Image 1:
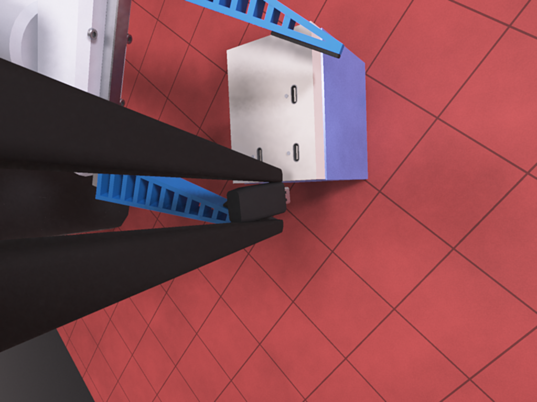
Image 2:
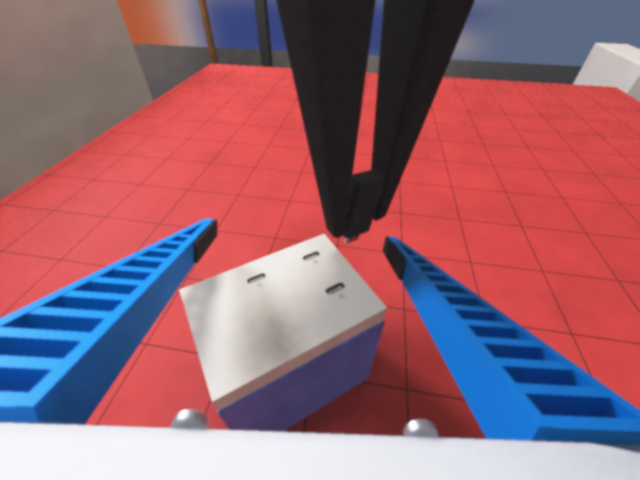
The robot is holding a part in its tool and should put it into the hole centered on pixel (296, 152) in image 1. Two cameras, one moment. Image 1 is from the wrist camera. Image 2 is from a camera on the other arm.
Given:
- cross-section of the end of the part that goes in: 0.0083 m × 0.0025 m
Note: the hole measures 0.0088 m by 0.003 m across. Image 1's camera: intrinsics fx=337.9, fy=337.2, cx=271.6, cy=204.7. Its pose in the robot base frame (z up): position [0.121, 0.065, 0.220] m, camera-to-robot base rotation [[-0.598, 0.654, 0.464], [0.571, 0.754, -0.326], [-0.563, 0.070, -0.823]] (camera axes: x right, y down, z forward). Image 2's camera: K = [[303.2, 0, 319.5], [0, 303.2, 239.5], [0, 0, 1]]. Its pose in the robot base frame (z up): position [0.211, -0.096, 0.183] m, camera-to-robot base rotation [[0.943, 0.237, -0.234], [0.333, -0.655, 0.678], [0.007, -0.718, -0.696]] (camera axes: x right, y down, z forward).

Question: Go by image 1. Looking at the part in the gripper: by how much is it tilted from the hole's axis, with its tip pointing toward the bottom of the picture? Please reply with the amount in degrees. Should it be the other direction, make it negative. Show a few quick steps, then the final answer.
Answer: Tip at (287, 195)
30 mm back along its center line: (246, 204)
If it were straight, that would be at (250, 198)
The difference has a component of 6.2 px toward the bottom of the picture
At about 2.35 px/mm, that's 6.2 / 2.35 = 2.6 mm
Its tail end leans asin(2.6 / 30) = 5° that way, so its tip points toward the top of the picture
Final answer: -5
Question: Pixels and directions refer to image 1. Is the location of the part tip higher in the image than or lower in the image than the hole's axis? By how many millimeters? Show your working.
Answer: Tip at (287, 195), hole at (296, 152)
Gap along the axis ≈ 3.6 mm
Pushed straight in, it lands at (291, 194)
Its miss has a component of 42.5 px toward the bottom of the picture
Scale that way ≈ 2.01 px/mm
Offset = 42.5 / 2.01 = 21.1 mm
Final answer: 21.1 mm lower
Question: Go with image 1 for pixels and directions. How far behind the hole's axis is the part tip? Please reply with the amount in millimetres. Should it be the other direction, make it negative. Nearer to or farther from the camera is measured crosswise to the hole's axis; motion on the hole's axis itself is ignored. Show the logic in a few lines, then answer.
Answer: Image 1: tip at (287, 195), hole at (296, 152)
Image 2: tip at (351, 240), hole at (310, 255)
Let g be the gap along the axis, d the offset away from image 1's camera, and s the offset downward in image 1
s ≈ 21.2 mm
In image 1 it looks 1.5 mm out along the axis: 0.51 g + 0.86 d - 0.11 s = 1.5
In image 2 it looks 7.3 mm out along the axis: 0.68 g - 0.67 d + 0.3 s = 7.3
Solving: g = 3.6 mm, d = 2.3 mm
Final answer: 2.3
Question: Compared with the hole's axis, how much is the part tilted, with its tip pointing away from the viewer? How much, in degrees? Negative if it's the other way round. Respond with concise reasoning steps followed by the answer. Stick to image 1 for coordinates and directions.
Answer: Tip at (287, 195)
30 mm back along its center line: (246, 204)
If it were straight, that would be at (250, 198)
The difference has a component of 3.9 px away from the viewer
At about 1.86 px/mm, that's 3.9 / 1.86 = 2.1 mm
Its tail end leans asin(2.1 / 30) = 4° that way, so its tip points toward the viewer
Final answer: -4
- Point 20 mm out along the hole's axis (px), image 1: (273, 149)
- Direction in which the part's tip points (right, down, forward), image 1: [0.62, -0.15, 0.77]
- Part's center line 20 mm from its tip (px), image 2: (359, 209)
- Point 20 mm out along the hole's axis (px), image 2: (310, 225)
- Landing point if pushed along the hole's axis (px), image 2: (350, 245)
